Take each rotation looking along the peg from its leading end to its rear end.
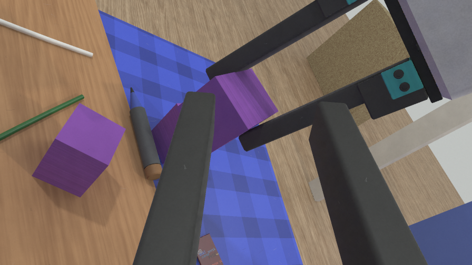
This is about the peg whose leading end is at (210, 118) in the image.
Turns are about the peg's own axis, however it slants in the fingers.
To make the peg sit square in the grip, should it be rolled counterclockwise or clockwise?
Clockwise
